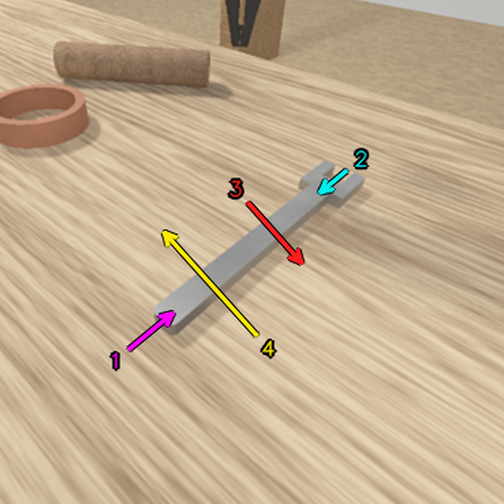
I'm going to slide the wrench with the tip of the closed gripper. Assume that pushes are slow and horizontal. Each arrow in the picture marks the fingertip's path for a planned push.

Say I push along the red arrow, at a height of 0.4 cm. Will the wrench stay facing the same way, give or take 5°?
No
